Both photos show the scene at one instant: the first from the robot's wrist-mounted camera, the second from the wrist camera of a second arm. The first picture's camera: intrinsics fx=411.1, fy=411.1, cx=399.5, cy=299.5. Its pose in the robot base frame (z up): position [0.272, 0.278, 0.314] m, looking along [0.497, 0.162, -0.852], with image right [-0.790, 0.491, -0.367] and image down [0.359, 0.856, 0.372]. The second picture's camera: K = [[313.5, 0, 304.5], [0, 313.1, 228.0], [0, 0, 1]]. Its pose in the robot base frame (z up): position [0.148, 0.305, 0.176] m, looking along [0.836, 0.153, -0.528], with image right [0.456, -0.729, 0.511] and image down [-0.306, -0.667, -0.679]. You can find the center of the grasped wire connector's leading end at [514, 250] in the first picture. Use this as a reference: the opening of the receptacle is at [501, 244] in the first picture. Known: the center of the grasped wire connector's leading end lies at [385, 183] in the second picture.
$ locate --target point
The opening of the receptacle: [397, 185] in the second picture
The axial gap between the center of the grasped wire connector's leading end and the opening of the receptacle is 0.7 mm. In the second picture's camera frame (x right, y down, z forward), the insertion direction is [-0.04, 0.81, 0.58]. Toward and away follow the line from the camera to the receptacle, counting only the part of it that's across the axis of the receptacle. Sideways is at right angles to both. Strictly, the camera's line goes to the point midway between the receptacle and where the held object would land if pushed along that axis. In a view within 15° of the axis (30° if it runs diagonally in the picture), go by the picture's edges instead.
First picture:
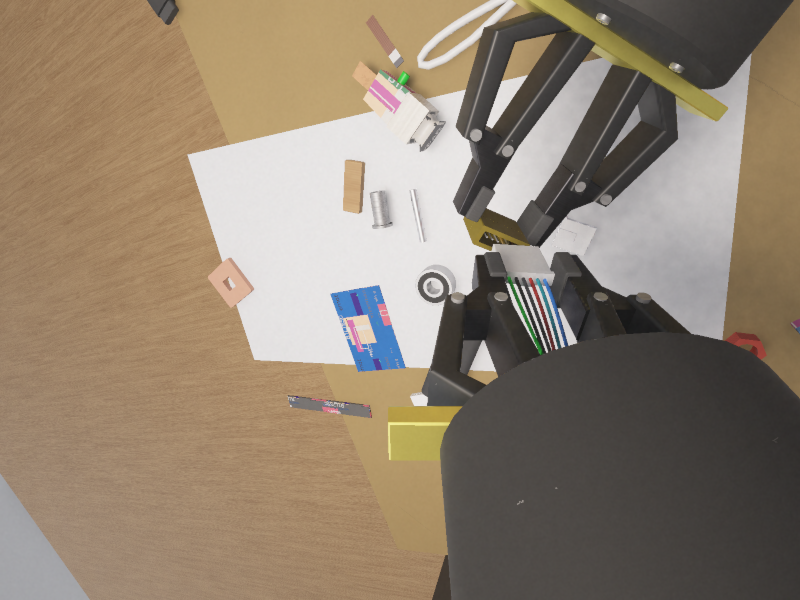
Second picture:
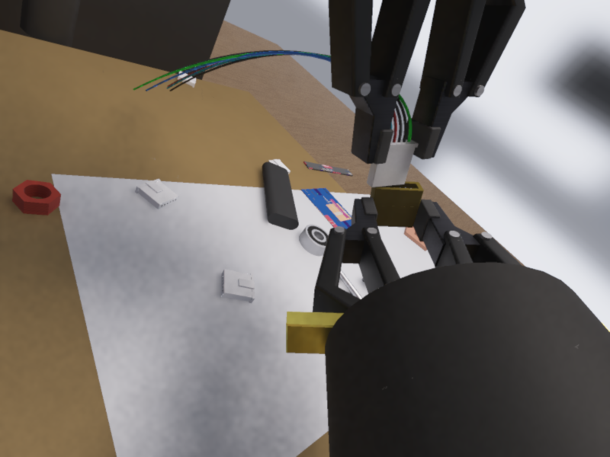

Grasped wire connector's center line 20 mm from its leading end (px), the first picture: [525, 274]
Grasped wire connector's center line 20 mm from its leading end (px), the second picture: [394, 147]
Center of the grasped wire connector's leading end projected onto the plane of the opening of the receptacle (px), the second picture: [385, 184]
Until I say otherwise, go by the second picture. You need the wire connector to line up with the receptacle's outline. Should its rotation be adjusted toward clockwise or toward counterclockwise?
It should be adjusted toward clockwise.
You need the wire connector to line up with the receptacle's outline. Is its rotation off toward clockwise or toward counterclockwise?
It's off toward counterclockwise.
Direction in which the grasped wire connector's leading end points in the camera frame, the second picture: [-0.09, 0.83, 0.56]
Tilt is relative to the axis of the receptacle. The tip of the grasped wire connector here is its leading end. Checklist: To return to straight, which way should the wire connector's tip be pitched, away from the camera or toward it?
The tip should be pitched 2° away from the camera.
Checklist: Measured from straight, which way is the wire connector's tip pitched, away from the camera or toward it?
The tip is pitched 2° toward the camera.
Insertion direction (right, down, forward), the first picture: [-0.06, -0.61, 0.79]
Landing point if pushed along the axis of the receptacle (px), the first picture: [514, 249]
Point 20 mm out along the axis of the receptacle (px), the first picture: [513, 268]
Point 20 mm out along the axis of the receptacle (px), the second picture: [406, 149]
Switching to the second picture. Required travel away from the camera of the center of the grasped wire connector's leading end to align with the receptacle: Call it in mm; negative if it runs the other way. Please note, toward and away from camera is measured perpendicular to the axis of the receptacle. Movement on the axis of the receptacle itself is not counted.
2
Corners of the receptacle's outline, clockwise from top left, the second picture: [377, 182], [416, 183], [419, 188], [379, 187]
